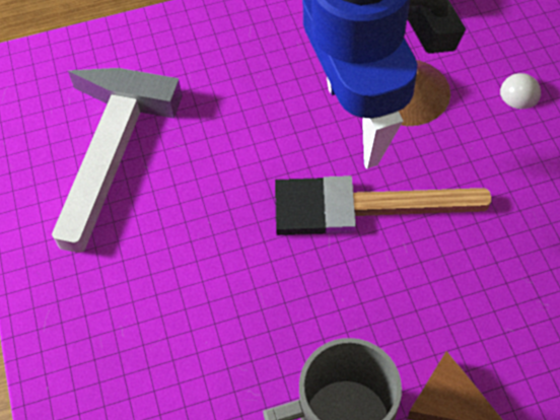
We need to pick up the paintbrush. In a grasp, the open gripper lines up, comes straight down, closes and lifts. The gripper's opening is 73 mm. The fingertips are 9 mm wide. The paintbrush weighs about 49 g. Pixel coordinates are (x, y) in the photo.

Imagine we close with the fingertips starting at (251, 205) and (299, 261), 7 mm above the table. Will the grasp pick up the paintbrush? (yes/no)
no
